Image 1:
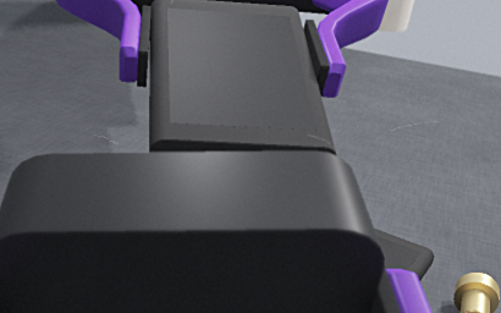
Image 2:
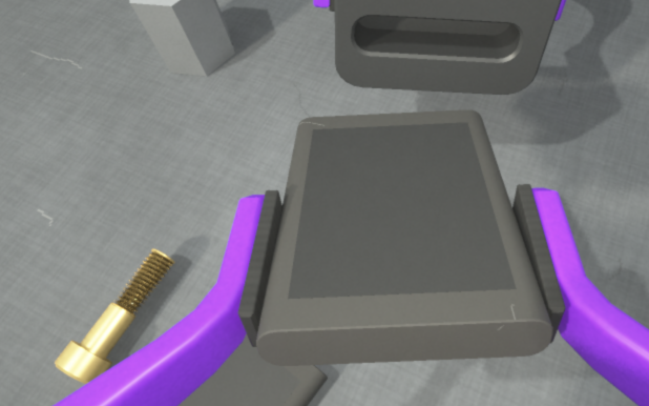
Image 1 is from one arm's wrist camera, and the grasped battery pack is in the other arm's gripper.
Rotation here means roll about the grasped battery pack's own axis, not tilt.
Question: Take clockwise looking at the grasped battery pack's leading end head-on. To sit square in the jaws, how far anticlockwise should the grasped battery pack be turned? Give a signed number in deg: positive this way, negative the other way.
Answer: 0
